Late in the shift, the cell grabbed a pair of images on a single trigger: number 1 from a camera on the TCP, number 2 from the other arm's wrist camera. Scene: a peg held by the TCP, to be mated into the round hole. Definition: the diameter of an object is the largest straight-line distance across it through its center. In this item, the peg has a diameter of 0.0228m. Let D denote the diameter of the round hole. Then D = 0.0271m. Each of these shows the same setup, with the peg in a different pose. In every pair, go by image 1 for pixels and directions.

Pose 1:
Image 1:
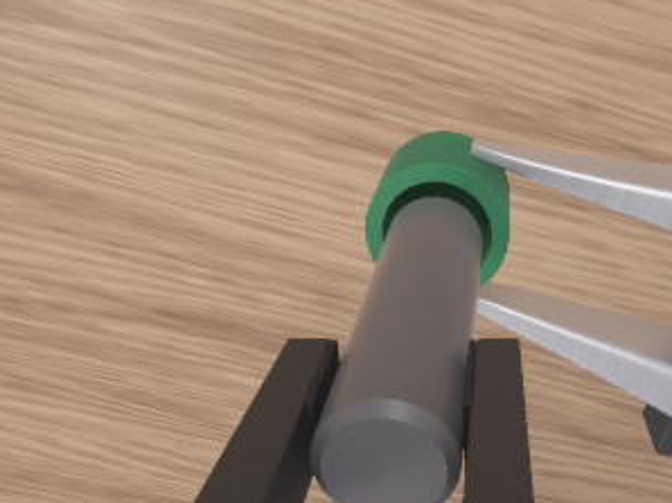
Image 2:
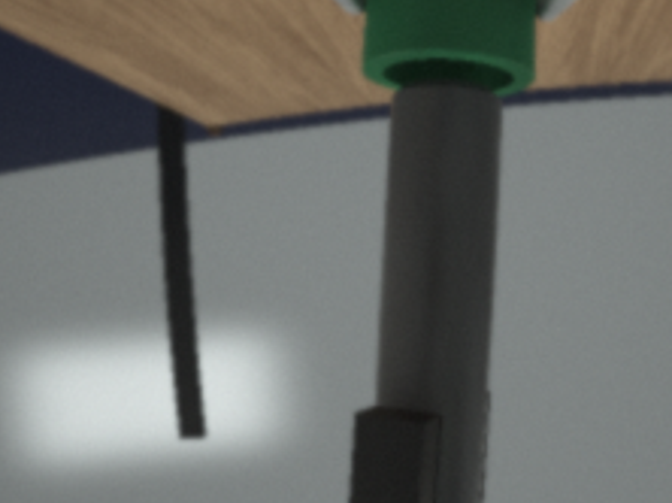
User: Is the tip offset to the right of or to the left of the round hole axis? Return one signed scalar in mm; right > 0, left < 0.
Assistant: 0.0
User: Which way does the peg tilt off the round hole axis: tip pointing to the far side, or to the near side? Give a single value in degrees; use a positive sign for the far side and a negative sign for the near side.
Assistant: 0
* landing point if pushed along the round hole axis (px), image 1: (437, 234)
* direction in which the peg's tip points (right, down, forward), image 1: [0.00, -0.48, 0.88]

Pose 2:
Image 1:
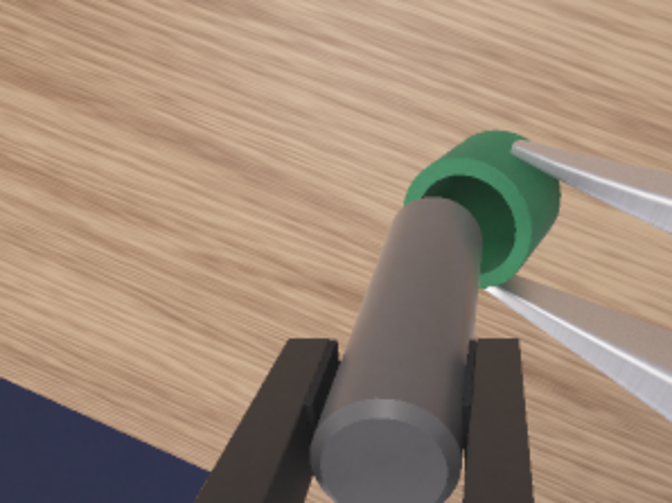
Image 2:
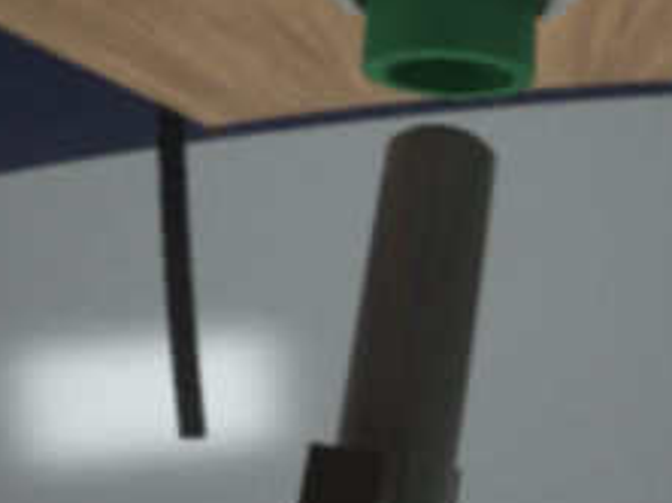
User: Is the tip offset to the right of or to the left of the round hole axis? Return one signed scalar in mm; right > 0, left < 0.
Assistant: -2.5
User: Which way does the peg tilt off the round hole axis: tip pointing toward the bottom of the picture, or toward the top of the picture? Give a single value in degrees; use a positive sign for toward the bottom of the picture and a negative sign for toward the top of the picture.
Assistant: -1
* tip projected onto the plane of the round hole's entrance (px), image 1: (456, 220)
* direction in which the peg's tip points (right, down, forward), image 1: [0.00, -0.48, 0.88]
